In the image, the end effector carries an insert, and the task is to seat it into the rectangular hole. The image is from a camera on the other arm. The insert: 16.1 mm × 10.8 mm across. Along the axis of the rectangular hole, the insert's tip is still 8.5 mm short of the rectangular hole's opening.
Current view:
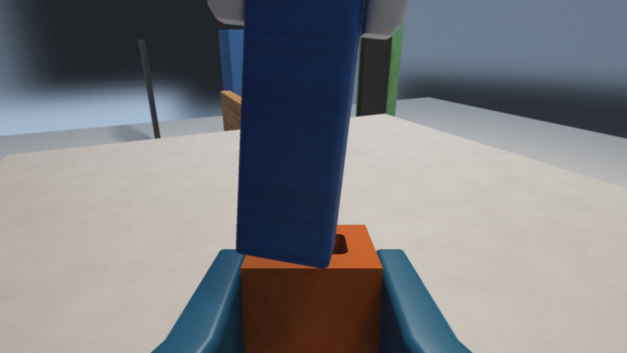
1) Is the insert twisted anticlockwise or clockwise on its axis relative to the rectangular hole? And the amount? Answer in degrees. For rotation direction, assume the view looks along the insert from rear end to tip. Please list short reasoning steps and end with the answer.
Across its tip, its midline runs from [244, 238] to [332, 254]
Matched to the rectangular hole, that would run from [242, 242] to [332, 250]
So it's rolled about 11° clockwise
Answer: Clockwise, 11 degrees

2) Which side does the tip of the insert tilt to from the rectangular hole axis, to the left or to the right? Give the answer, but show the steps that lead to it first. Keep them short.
Tip at [287, 246]
30 mm back along its center line: [301, 71]
If it were straight, that would be at [284, 70]
The difference has a component of 17.5 px to the right
At about 6.39 px/mm, that's 17.5 / 6.39 = 2.7 mm
Its rear end leans asin(2.7 / 30) = 5° that way, so its tip points to the left
Answer: Left

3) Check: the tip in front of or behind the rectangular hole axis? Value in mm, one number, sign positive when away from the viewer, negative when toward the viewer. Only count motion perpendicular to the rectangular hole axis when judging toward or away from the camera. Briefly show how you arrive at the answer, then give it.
Tip at [287, 246], rectangular hole at [311, 243]
Gap along the axis ≈ 8.5 mm
Pushed straight in, it lands at [288, 289]
Its miss has a component of 44.7 px toward the viewer
Scale that way ≈ 2.28 px/mm
Offset = 44.7 / 2.28 = 19.6 mm
Answer: -19.6

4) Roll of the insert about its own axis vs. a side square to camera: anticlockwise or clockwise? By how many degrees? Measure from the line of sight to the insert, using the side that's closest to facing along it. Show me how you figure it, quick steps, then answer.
Across its tip, its midline runs from [244, 238] to [332, 254]
Square to the camera, that would run from [242, 243] to [332, 249]
So it's rolled about 12° clockwise
Answer: Clockwise, 12 degrees

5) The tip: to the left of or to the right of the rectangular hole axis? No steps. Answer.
Left

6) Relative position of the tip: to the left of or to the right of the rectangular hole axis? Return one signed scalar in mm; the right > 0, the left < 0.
-4.9
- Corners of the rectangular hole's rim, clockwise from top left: [279, 233], [344, 233], [348, 254], [274, 254]
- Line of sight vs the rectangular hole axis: 65 degrees
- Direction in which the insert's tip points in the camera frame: [-0.09, 0.96, 0.27]
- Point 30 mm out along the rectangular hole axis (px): [311, 116]
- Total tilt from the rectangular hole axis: 6 degrees
